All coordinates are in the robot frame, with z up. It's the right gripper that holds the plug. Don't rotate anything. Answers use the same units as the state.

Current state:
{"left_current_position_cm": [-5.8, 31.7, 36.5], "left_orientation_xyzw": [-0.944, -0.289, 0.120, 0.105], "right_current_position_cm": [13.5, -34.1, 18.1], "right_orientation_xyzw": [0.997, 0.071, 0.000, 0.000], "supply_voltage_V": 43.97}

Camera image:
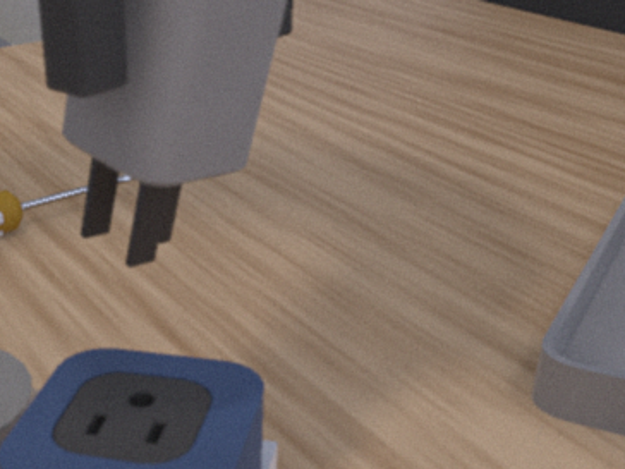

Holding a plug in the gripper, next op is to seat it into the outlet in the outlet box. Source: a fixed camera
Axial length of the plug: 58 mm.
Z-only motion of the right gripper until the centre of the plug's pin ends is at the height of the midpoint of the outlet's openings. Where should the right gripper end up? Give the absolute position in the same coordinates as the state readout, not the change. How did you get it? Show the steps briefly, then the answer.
Now at [13.5, -34.1, 18.1]
Move by [0.0, 0.0, -3.7]
x: 13.5 + 0.0 = 13.5
y: -34.1 + 0.0 = -34.1
z: 18.1 - 3.7 = 14.4
Answer: [13.5, -34.1, 14.4]

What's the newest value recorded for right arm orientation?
[0.997, 0.071, 0.000, 0.000]
